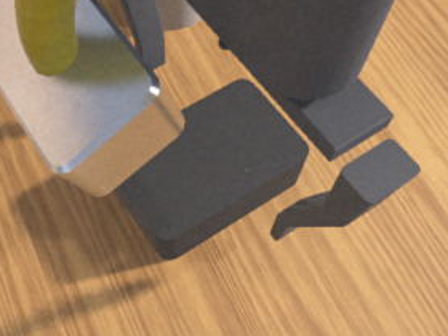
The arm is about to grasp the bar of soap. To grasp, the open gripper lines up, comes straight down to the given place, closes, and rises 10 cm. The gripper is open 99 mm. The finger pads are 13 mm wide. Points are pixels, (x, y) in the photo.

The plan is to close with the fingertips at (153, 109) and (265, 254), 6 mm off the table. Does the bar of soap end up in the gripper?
Yes
